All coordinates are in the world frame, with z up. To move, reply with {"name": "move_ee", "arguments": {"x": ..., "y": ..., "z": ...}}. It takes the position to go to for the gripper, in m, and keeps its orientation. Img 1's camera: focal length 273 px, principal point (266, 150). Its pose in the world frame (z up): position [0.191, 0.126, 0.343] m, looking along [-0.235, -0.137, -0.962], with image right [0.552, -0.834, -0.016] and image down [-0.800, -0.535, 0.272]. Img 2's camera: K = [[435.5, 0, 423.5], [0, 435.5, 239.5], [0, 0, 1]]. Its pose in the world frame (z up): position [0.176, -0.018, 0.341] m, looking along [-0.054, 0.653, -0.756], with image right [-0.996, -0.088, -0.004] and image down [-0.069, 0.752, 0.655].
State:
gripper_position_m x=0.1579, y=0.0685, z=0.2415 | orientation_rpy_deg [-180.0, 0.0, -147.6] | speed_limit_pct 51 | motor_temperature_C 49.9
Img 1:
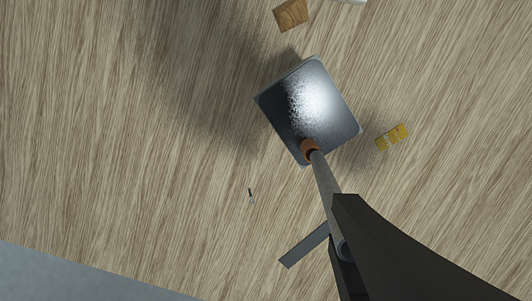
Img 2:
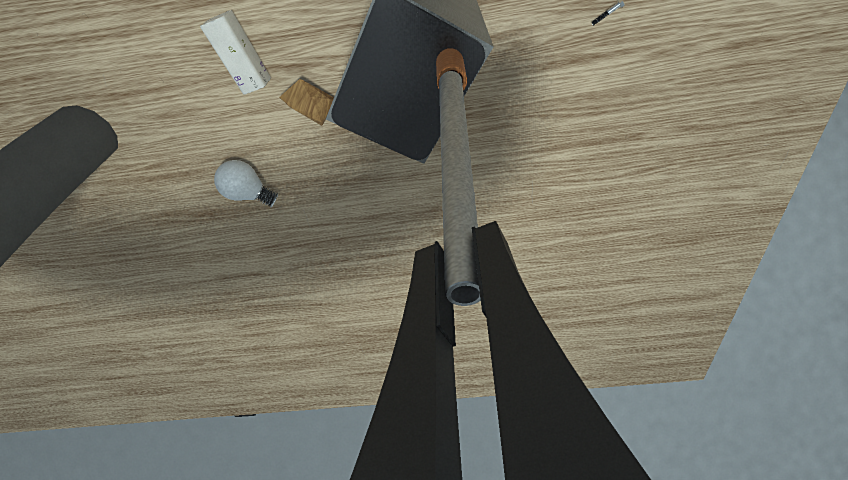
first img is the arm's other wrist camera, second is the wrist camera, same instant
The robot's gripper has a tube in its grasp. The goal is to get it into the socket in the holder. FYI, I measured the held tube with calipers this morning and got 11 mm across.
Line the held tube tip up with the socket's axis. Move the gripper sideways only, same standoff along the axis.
{"name": "move_ee", "arguments": {"x": 0.1567, "y": 0.0704, "z": 0.2415}}
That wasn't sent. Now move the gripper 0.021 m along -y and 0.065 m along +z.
{"name": "move_ee", "arguments": {"x": 0.1579, "y": 0.0475, "z": 0.3065}}
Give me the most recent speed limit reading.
51%
